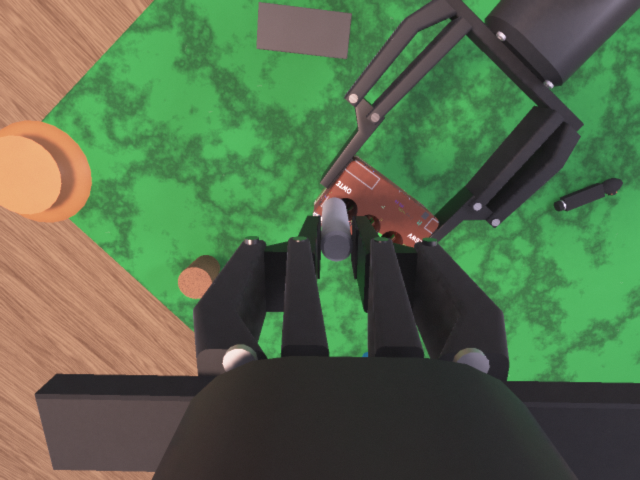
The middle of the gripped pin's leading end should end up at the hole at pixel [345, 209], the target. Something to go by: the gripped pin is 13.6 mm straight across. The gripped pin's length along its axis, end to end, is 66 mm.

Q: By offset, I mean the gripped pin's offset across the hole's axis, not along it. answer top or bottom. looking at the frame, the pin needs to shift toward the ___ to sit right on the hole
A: bottom
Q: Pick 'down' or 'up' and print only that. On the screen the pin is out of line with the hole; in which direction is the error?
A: up
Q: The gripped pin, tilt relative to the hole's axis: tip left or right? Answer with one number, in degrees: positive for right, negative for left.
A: 0
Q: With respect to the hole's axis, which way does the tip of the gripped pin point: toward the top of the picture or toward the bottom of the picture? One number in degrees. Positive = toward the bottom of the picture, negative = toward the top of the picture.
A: 0
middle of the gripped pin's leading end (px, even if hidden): [334, 208]
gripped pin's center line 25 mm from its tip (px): [334, 220]
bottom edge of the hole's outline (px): [345, 221]
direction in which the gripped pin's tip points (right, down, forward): [0.02, -0.32, 0.95]
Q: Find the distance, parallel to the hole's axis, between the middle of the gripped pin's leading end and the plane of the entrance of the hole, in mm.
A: Unclear when looking along the axis: roughly 0 to 17 mm. A side view would settle it.
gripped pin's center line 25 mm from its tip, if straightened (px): [334, 220]
